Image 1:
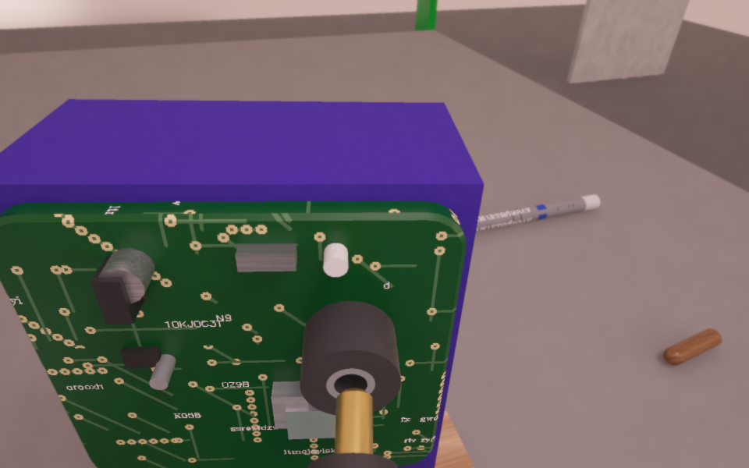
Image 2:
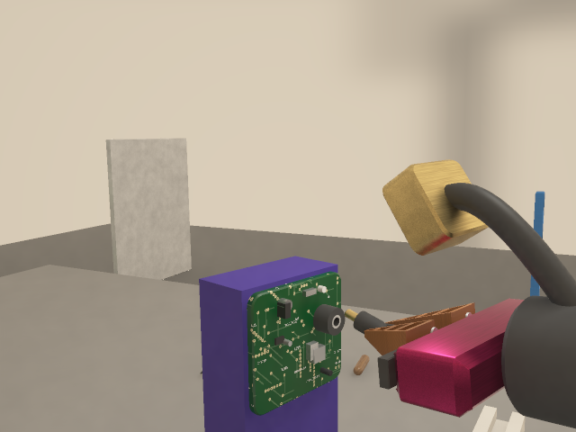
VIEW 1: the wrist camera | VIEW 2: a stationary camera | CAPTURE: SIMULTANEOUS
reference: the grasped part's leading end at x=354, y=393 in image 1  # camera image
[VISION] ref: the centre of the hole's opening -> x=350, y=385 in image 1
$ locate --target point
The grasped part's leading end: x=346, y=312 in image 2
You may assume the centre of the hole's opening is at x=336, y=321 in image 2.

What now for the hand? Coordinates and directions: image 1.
Tilt the grasped part's back end 3° to the right and 12° toward the viewer, pivoting on its tip. Shift the grasped part 0.6 mm to the left and 7.8 mm away from the viewer. Then slide it straight in.
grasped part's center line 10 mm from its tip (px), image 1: x=353, y=461
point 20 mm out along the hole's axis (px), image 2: x=361, y=329
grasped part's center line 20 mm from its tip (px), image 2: x=371, y=326
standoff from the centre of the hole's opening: 8.0 mm
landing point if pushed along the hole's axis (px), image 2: x=336, y=309
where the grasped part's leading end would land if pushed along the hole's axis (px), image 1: x=353, y=354
